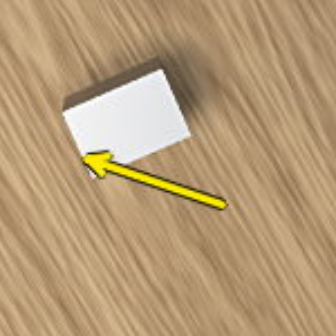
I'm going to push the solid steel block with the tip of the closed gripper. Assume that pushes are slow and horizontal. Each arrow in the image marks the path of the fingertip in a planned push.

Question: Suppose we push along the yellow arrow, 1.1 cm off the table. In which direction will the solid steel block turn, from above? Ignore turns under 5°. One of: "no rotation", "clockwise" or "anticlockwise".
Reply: clockwise
